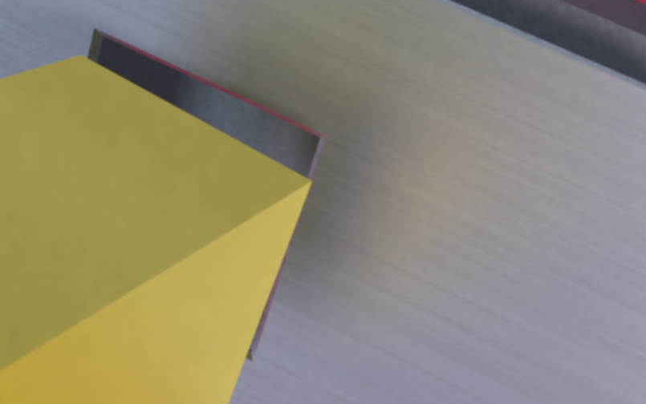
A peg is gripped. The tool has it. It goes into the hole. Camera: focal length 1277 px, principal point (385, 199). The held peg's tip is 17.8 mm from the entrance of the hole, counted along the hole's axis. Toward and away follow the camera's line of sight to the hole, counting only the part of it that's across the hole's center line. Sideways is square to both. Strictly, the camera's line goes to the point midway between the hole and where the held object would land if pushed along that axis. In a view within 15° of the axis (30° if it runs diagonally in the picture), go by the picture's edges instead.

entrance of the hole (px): (174, 197)
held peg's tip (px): (155, 233)
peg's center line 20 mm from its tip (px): (76, 276)
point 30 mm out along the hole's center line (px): (69, 257)
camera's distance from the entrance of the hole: 21.5 cm
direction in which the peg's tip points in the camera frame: [0.39, -0.28, 0.88]
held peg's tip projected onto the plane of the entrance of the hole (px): (212, 199)
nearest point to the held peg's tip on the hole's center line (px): (115, 231)
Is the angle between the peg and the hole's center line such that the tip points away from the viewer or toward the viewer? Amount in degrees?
1° toward
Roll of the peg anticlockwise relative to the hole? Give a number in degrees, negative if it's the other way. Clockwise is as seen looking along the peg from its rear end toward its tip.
-3
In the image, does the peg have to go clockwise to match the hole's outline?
No.
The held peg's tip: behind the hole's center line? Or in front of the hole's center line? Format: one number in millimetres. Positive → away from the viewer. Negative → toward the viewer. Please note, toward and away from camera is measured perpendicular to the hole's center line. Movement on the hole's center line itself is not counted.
-6
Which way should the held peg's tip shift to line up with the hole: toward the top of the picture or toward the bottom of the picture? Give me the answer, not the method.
up
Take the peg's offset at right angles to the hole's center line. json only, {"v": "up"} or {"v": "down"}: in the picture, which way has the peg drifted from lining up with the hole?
{"v": "down"}
